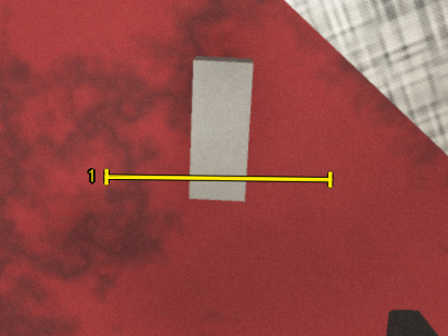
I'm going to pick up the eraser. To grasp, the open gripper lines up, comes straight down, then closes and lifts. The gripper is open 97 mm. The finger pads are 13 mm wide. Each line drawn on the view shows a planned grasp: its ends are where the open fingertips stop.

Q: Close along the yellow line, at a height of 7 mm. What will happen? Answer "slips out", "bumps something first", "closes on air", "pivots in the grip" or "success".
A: success
